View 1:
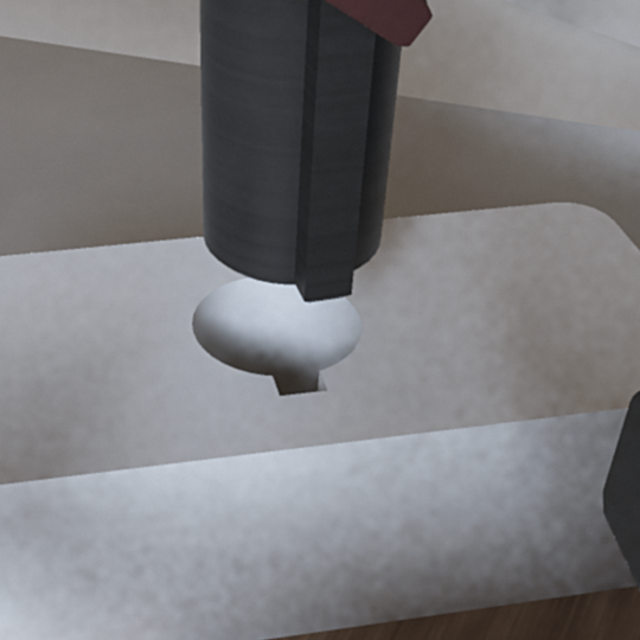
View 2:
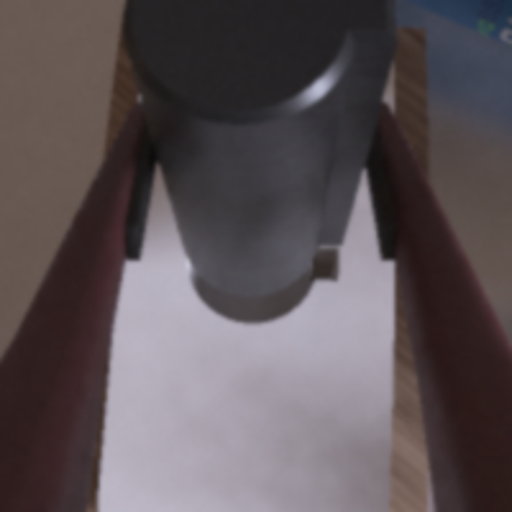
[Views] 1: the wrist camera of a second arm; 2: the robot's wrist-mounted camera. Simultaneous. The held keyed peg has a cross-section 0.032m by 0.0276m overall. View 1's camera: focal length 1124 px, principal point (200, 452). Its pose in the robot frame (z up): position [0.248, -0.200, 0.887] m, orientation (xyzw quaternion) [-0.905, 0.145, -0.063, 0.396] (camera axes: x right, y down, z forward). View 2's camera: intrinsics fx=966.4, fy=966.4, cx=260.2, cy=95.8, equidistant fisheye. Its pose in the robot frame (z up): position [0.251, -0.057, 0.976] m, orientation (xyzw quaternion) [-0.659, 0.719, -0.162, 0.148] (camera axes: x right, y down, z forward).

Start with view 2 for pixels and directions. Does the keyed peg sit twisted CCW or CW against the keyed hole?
It sits twisted 3° CCW.

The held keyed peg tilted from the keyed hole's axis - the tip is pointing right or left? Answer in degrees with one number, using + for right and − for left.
0

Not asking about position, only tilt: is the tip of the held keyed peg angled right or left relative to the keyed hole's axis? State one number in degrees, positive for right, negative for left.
0

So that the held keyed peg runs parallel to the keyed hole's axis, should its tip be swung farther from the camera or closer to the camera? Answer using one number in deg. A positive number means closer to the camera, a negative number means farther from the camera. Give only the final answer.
1

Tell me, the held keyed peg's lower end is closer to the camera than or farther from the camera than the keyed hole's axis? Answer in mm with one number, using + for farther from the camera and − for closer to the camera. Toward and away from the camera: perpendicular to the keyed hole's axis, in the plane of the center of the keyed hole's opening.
1.8
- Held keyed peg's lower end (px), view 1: (291, 239)
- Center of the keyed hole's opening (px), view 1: (276, 323)
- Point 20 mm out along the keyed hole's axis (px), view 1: (282, 217)
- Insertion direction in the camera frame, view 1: [0.00, 0.73, 0.68]
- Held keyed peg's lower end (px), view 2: (250, 230)
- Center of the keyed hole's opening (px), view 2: (252, 260)
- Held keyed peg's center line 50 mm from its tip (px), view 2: (245, 135)
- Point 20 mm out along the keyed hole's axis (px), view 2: (251, 232)
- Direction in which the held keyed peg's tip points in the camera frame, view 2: [0.00, 0.42, 0.91]
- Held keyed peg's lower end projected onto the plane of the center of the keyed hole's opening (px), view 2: (250, 252)
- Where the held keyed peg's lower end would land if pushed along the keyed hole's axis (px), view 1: (286, 320)
